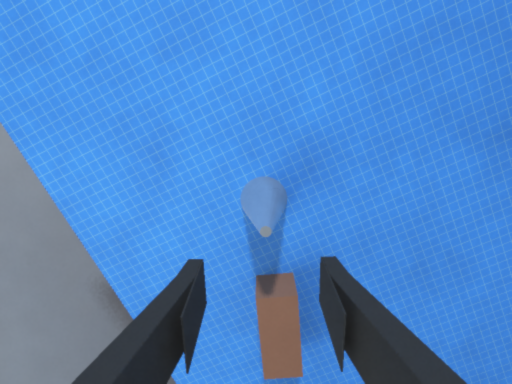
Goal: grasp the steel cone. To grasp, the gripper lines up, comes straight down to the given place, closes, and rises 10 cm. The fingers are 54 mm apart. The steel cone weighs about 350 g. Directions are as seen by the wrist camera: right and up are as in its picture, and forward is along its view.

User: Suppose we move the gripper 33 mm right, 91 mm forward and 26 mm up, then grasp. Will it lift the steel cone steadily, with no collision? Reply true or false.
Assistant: false

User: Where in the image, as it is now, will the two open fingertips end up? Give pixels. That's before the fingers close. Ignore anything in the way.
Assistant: (268, 213) and (339, 211)

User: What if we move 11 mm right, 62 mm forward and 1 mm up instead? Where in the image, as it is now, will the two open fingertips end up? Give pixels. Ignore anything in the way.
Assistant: (236, 254) and (316, 252)

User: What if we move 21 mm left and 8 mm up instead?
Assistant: (161, 264) and (275, 262)

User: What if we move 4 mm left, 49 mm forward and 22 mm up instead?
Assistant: (210, 224) and (296, 222)

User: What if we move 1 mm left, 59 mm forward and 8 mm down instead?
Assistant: (218, 268) and (299, 266)

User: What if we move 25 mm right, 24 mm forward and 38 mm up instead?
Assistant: (258, 199) and (356, 197)

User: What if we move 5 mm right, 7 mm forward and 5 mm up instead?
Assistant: (217, 267) and (326, 265)

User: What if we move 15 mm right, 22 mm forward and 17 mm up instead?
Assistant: (239, 238) and (339, 236)

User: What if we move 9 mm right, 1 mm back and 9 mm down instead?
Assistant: (224, 300) and (340, 298)
